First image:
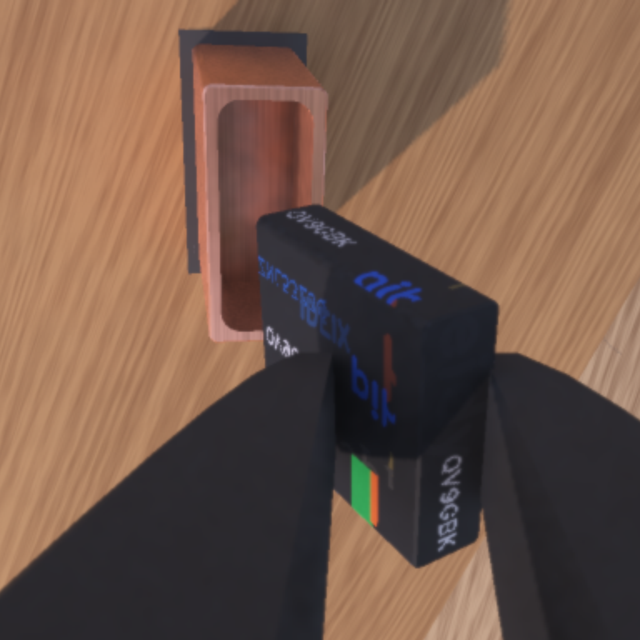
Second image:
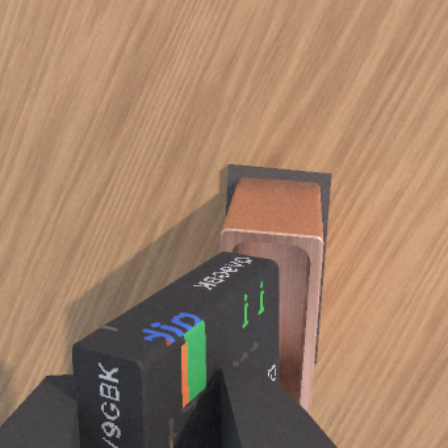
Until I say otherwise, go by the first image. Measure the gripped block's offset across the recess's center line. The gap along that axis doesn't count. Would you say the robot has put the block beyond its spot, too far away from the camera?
Yes

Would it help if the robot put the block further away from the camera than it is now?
No

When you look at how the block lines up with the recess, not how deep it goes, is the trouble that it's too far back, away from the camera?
Yes

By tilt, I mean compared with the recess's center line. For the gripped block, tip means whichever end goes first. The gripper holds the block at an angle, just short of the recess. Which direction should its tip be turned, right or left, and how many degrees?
Right, 21 degrees

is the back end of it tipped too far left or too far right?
right

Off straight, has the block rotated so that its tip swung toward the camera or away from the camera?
Toward the camera

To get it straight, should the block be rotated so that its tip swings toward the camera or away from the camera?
Away from the camera

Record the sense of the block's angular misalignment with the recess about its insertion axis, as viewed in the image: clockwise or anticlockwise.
anticlockwise

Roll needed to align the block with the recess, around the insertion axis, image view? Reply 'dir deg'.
cw 4

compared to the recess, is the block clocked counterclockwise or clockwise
counterclockwise
